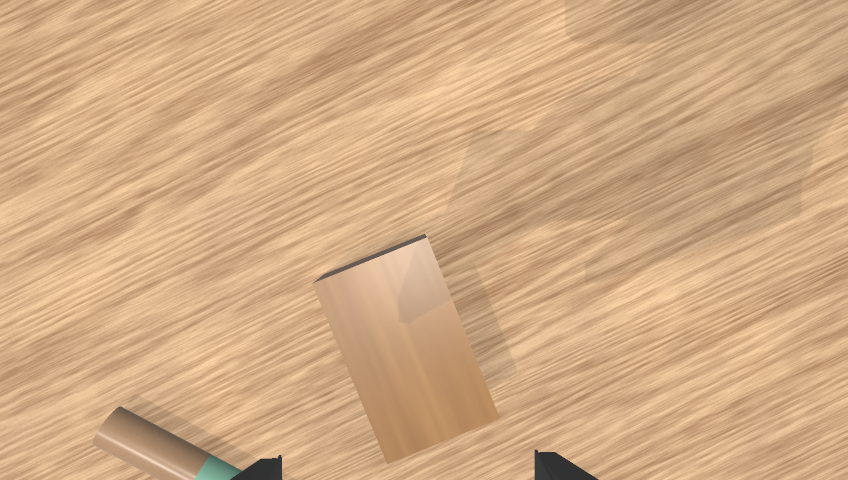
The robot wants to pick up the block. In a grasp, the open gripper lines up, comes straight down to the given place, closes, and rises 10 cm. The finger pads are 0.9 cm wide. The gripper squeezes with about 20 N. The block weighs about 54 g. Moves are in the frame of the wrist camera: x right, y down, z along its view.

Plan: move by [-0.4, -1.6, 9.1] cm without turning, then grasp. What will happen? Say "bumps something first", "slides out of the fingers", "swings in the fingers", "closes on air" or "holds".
holds

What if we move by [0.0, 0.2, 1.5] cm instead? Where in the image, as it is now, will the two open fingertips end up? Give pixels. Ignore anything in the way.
[297, 455] and [522, 450]
